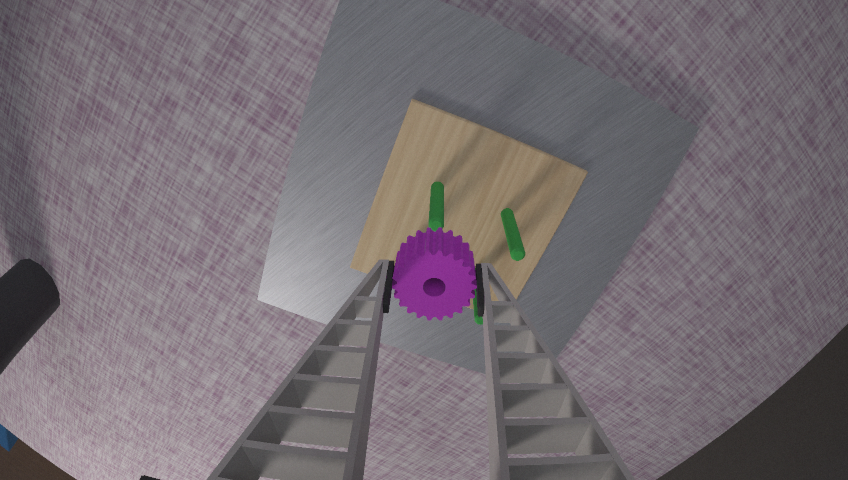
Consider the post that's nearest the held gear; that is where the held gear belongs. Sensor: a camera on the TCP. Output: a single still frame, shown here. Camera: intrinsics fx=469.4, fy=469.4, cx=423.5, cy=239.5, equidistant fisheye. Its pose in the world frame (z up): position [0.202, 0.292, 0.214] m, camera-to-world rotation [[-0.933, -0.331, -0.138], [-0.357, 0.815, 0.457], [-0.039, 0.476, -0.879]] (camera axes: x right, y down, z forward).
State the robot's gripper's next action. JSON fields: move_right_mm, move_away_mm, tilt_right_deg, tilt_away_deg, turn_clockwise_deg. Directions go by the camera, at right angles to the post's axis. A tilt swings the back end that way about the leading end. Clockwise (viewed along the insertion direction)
{"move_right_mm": -0.1, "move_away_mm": 0.0, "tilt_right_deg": 0, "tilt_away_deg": 0, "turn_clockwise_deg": 0}
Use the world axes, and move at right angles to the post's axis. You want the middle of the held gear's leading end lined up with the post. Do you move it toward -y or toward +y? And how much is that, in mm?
0.0 mm
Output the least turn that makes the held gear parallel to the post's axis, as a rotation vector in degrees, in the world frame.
[0, 0, 0]
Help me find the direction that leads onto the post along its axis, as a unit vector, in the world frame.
[0.00, 0.00, -1.00]
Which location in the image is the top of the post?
(436, 225)
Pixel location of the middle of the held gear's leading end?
(435, 261)
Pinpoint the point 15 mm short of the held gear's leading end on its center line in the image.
(434, 287)
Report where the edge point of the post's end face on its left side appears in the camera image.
(430, 225)
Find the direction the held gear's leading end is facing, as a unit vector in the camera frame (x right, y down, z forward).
[0.04, -0.48, 0.88]
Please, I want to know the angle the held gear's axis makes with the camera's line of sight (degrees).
31 deg
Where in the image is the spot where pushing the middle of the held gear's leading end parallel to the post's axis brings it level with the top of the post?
(436, 225)
